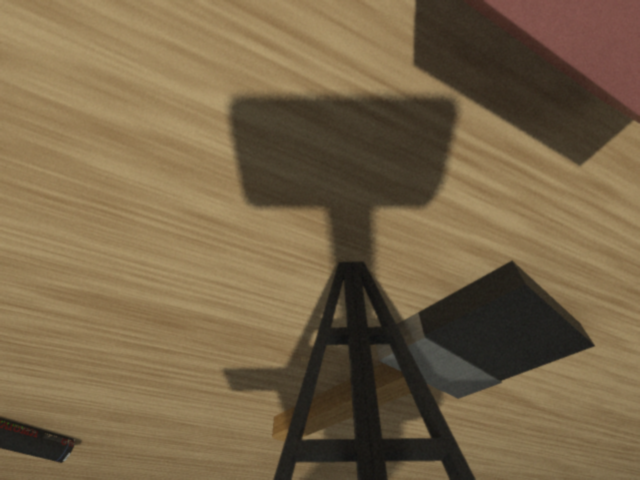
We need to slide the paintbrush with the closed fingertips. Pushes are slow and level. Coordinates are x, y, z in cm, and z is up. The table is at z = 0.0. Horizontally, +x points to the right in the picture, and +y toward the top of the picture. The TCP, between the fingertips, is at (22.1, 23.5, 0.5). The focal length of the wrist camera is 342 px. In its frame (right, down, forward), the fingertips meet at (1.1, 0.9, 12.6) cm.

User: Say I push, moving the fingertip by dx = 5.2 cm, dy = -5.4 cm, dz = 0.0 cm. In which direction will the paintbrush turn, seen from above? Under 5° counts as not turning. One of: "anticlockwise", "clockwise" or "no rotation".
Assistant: clockwise

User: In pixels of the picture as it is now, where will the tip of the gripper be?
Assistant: (453, 342)

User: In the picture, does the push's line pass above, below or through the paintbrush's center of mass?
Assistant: Above it
